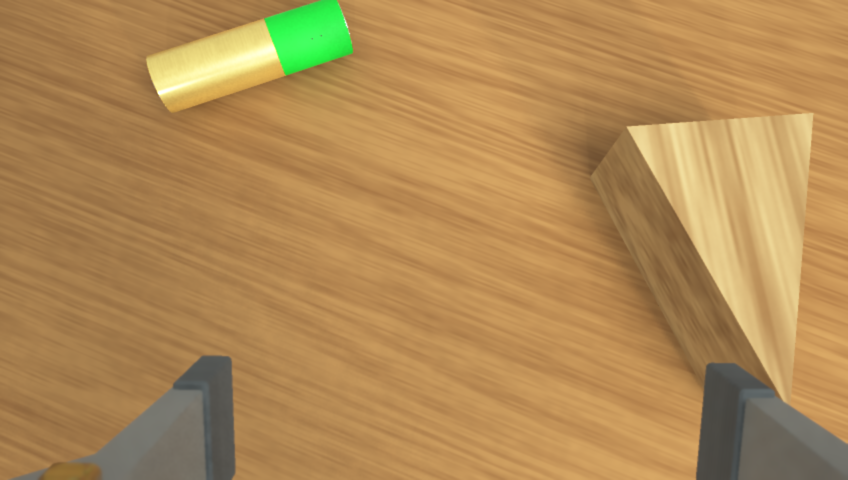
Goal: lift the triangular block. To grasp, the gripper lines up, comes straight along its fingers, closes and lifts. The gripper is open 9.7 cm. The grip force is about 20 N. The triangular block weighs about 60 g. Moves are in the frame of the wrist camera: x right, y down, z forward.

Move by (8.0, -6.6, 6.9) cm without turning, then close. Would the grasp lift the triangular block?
Yes.

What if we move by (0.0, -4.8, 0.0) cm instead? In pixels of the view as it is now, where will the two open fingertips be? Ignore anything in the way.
(234, 183) and (699, 190)
